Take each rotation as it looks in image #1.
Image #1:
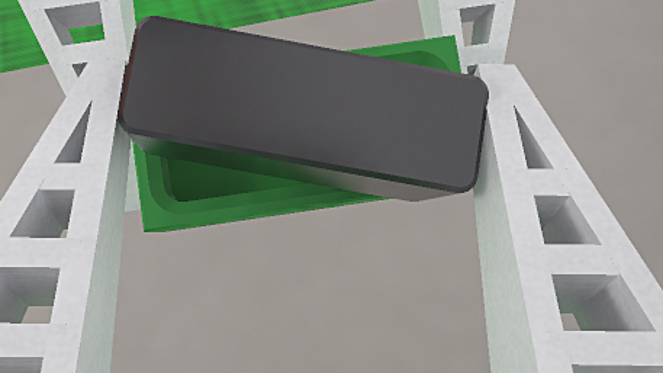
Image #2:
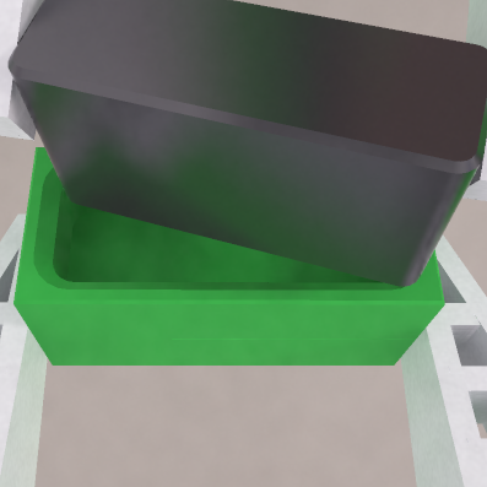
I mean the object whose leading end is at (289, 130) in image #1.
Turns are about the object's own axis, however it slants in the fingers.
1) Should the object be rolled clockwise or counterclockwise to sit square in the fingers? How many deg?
9.2 deg counterclockwise
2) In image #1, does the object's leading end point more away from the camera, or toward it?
away
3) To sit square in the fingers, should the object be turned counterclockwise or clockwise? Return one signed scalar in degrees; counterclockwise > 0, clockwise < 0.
9.2
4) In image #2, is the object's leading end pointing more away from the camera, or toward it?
away
